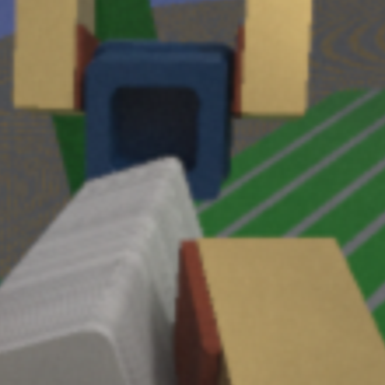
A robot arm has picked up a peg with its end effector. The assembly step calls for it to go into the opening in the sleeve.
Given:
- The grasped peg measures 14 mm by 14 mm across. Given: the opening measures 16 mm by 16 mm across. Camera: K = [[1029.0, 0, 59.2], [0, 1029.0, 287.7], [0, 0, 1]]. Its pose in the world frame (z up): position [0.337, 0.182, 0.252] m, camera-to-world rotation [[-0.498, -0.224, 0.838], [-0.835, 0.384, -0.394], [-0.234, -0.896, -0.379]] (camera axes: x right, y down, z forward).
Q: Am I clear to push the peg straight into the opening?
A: No. Swing the peg's back end 2 deg toward the bottom of the picture, pivoting on its tip. Roll it 19 deg clockwise, as seen from its back end. Move the peg 3.2 mm left and 2.7 mm toward the top of the picture. Then slide it straight in.

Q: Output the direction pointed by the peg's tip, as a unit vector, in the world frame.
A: [0.77, -0.62, -0.15]

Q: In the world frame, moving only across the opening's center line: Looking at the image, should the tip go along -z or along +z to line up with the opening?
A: +z

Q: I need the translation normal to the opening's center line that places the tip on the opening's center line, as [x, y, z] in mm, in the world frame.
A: [1.9, 1.7, 3.3]
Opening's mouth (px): [153, 131]
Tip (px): [143, 218]
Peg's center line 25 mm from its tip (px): [122, 264]
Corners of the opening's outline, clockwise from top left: [110, 86], [199, 88], [195, 175], [109, 172]
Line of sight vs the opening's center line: 11 deg
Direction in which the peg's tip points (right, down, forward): [0.17, -0.27, 0.95]

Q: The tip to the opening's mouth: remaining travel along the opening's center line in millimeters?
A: Unclear when looking along the axis: probably 35 to 55 mm. A look from the side would help.
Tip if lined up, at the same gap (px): [120, 197]
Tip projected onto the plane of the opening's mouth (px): [170, 146]
